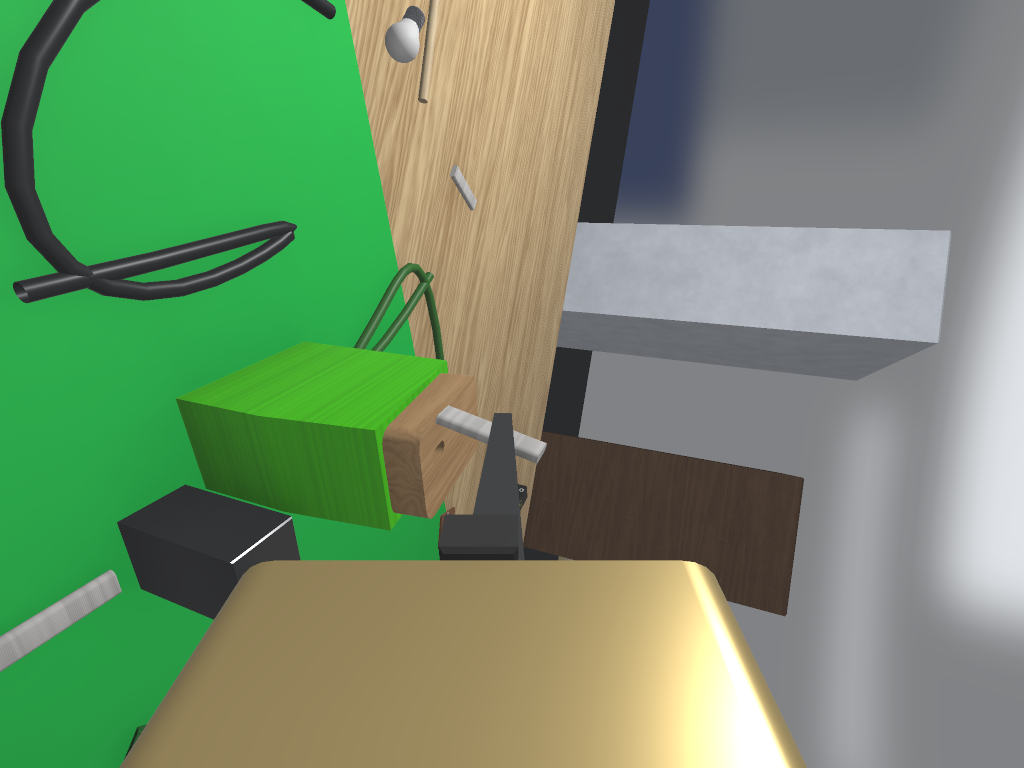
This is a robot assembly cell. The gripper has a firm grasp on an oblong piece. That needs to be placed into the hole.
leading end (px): (442, 414)
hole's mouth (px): (438, 452)
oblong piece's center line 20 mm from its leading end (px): (489, 432)
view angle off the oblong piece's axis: 70 degrees
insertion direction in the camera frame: [-0.96, -0.09, 0.25]
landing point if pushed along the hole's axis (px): (436, 413)
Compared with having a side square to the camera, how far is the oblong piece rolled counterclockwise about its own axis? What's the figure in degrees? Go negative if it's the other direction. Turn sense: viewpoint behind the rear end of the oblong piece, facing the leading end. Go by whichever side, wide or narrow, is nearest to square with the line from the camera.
35
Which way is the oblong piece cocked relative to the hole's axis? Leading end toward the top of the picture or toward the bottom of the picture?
up
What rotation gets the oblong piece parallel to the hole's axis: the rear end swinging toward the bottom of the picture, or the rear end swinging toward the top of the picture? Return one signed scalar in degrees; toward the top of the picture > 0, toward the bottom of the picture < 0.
14
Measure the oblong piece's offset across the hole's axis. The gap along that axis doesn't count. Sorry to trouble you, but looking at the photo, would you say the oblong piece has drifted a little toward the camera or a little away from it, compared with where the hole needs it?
toward
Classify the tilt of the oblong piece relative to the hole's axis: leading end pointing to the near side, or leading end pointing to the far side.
near side
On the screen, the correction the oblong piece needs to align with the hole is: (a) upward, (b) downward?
(b) downward
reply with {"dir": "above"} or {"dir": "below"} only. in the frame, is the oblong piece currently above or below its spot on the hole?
{"dir": "above"}
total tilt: 14 degrees
